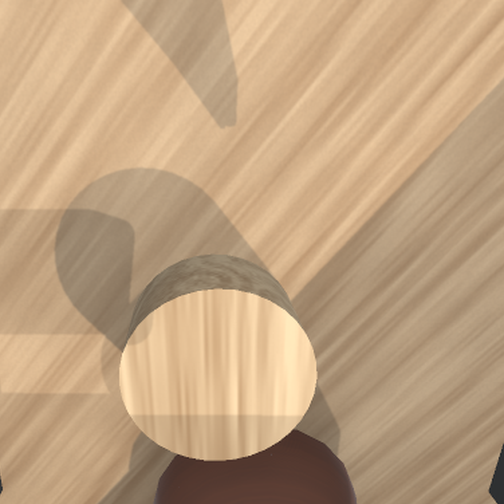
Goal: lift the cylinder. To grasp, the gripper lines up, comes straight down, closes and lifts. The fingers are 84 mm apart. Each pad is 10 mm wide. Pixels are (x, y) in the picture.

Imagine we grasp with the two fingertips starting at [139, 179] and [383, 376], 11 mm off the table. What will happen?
It slips out as the fingers close.
